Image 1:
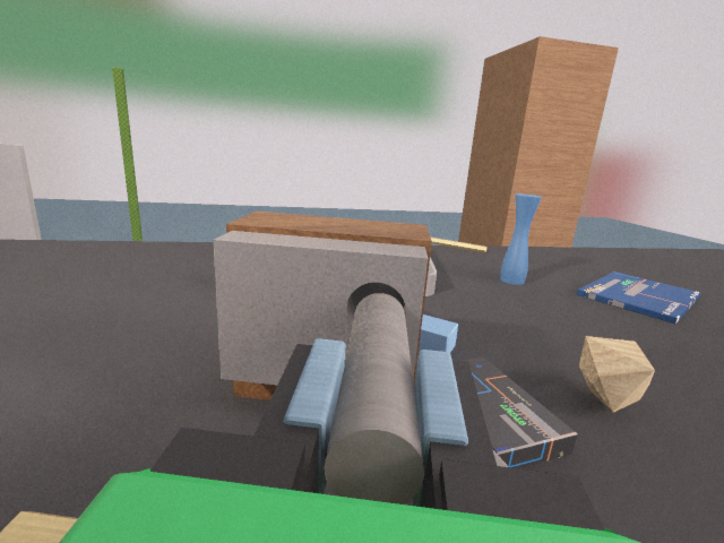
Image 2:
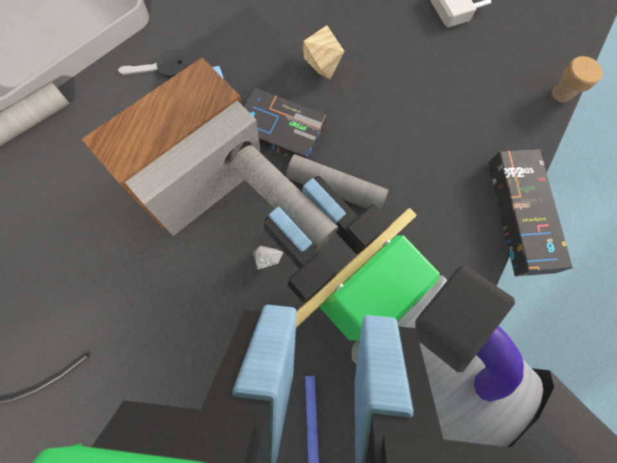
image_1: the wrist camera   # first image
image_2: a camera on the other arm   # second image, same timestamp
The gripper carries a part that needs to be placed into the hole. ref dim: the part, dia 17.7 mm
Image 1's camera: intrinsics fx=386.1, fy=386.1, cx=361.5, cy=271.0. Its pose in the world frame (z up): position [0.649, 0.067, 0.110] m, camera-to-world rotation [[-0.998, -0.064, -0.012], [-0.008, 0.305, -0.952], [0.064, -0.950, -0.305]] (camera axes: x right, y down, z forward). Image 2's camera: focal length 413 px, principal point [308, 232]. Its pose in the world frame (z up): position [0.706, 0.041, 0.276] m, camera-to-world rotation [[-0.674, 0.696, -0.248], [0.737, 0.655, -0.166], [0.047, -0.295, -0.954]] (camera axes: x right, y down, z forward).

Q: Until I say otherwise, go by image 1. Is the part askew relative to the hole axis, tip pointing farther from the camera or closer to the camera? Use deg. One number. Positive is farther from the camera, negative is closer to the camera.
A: 1.6
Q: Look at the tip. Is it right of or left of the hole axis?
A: Right
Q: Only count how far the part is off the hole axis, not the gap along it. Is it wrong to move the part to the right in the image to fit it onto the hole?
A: Yes
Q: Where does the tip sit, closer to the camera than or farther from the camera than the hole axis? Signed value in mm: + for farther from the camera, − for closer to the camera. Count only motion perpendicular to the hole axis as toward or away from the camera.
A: 1
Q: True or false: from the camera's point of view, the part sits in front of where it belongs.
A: False
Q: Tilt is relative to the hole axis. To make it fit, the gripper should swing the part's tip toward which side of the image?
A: Right
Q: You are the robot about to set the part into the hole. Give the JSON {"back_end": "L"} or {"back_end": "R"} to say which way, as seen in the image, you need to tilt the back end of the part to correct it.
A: {"back_end": "L"}
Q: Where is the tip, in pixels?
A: [379, 317]
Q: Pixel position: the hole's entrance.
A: [375, 310]
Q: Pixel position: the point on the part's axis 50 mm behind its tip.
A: [376, 402]
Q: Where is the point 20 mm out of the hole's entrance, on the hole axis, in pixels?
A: [372, 336]
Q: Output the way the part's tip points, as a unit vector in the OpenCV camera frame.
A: [0.06, -0.28, 0.96]
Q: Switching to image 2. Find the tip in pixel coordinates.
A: [243, 157]
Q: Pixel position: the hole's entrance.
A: [238, 155]
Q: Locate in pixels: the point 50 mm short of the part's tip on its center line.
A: [302, 214]
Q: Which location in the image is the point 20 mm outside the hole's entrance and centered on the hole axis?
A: [260, 178]
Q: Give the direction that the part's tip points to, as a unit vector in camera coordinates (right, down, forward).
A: [-0.70, -0.68, 0.20]
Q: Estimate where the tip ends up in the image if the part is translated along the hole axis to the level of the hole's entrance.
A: [240, 154]
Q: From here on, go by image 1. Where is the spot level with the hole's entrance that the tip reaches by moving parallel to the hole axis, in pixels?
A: [379, 314]
